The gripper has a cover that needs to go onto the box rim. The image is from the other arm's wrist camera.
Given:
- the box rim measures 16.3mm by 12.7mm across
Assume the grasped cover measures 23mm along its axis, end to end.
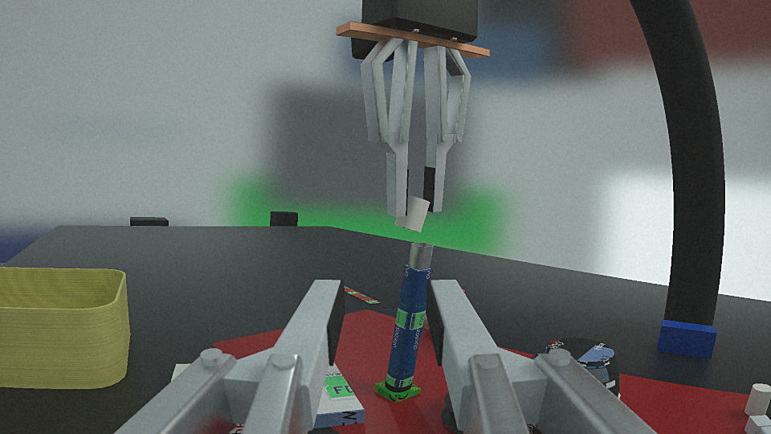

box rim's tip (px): (422, 244)
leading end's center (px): (407, 228)
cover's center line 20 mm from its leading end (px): (415, 202)
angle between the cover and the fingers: 20 degrees
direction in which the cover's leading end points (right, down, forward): [-0.30, 0.96, 0.01]
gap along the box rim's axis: 7.6 mm
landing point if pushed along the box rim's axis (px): (406, 238)
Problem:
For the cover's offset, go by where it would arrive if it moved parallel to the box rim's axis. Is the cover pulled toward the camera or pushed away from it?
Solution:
pushed
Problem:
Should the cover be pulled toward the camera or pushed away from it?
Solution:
pulled
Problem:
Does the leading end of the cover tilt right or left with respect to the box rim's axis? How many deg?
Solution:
left, 9 degrees
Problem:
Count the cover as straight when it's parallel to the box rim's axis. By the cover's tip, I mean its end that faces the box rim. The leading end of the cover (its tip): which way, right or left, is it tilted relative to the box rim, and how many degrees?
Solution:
Left, 9°
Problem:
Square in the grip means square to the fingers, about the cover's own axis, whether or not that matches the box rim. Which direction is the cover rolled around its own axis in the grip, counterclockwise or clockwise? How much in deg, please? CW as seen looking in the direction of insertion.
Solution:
counterclockwise, 4 degrees
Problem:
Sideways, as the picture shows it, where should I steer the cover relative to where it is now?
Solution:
Further right
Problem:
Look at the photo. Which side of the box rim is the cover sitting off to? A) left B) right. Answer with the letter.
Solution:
A
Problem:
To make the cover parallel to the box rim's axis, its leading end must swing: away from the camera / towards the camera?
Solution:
away
